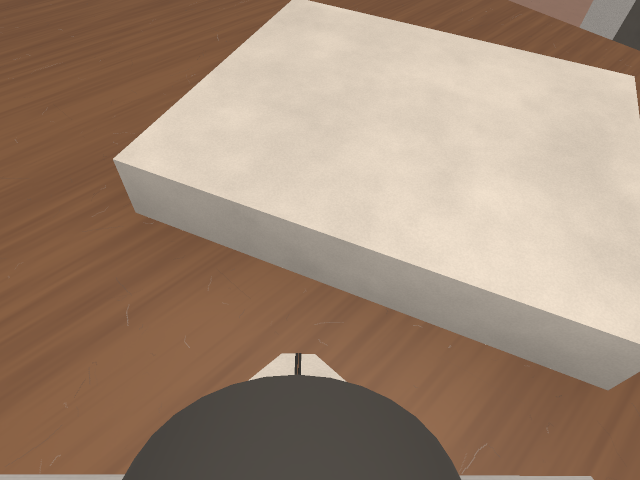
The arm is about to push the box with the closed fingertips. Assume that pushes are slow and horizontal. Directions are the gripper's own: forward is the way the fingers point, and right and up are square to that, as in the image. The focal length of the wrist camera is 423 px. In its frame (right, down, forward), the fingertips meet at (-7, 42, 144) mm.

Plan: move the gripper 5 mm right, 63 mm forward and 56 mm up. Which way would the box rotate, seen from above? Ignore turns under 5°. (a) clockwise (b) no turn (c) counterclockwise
a

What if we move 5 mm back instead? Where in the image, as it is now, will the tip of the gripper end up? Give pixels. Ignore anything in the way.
(297, 370)
